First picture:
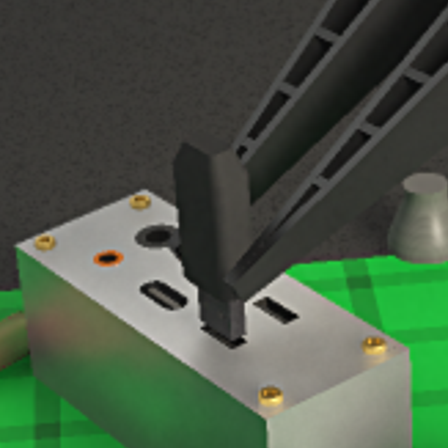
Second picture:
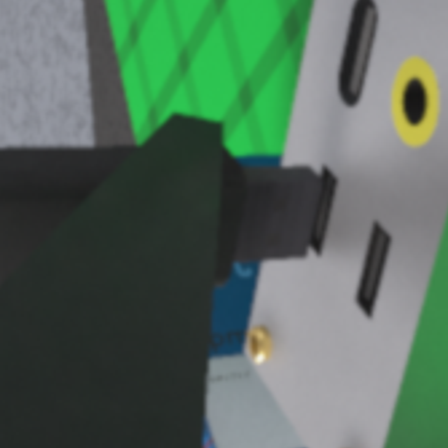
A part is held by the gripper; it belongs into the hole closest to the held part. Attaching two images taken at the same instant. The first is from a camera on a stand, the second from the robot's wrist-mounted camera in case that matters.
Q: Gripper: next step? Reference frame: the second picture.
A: It's lined up and straight, so push it straight in.
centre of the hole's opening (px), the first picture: (223, 334)
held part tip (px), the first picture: (223, 327)
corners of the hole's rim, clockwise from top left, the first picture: (199, 327), (215, 320), (248, 341), (231, 349)
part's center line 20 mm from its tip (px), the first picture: (216, 252)
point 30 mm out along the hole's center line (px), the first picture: (214, 221)
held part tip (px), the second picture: (309, 212)
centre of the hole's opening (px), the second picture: (321, 211)
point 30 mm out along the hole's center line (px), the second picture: (102, 221)
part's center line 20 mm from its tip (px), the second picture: (166, 218)
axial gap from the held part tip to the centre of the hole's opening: 1.9 mm
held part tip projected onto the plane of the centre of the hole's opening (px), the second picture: (321, 211)
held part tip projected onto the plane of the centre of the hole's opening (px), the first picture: (223, 334)
